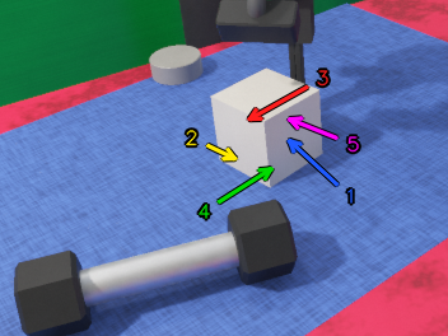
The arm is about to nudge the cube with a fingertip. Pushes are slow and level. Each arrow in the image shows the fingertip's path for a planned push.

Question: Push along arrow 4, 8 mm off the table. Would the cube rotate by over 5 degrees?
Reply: Yes
